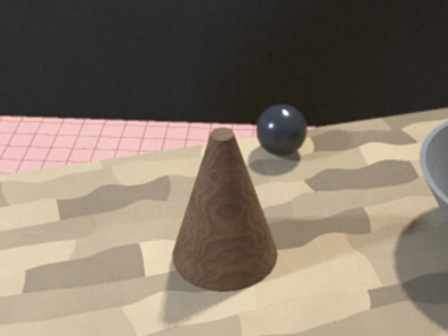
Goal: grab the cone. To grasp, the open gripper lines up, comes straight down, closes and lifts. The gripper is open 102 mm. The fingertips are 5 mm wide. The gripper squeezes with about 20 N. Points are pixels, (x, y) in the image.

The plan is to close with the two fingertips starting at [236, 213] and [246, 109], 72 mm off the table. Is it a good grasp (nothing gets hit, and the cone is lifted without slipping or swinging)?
No.
